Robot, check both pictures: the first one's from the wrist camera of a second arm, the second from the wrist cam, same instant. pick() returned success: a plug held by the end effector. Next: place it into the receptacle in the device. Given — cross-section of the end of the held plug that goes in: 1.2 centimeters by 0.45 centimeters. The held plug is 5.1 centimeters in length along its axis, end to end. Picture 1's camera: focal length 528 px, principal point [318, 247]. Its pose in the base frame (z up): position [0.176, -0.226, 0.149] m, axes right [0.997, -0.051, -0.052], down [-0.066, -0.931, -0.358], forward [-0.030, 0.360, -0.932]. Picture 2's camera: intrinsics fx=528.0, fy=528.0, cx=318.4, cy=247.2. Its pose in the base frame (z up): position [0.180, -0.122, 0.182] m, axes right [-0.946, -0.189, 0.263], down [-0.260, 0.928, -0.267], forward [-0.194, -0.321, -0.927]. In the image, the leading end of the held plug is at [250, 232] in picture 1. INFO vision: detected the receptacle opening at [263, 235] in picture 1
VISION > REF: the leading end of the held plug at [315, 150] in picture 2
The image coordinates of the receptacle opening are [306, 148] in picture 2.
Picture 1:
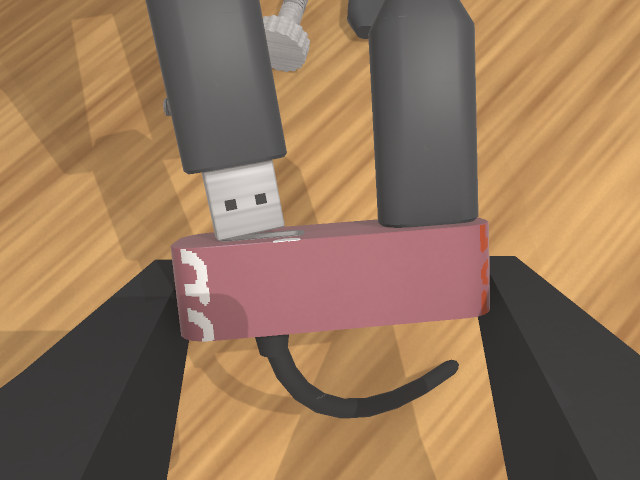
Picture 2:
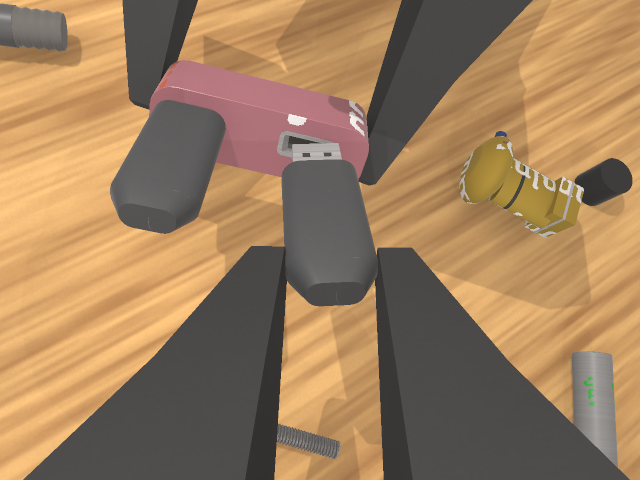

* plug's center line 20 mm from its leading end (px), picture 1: [227, 118]
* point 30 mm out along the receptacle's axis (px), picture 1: [247, 61]
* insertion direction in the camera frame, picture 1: [0.07, 0.98, 0.17]
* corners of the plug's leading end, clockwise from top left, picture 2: [291, 143], [338, 142], [338, 157], [292, 159]
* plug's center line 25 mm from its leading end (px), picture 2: [323, 208]
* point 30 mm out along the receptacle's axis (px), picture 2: [300, 220]
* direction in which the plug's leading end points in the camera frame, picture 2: [-0.08, -0.65, 0.75]
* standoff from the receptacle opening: 0.8 mm
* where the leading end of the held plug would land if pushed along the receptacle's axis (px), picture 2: [315, 149]
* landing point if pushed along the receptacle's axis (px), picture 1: [250, 236]
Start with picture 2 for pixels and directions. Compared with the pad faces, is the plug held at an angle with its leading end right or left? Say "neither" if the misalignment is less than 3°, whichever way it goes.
left
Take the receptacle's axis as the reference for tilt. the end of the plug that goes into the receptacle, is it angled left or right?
left
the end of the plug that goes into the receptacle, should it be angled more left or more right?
right
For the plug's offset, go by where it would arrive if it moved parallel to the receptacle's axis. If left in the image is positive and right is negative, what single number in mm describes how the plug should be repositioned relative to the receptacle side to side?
+2.3 mm
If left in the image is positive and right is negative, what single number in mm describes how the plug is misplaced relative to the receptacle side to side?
-2.3 mm
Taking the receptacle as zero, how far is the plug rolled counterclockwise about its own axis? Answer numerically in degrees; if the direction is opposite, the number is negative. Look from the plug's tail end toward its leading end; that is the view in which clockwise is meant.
13.3
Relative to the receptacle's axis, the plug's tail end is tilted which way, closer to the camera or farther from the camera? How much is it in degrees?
0.9° closer
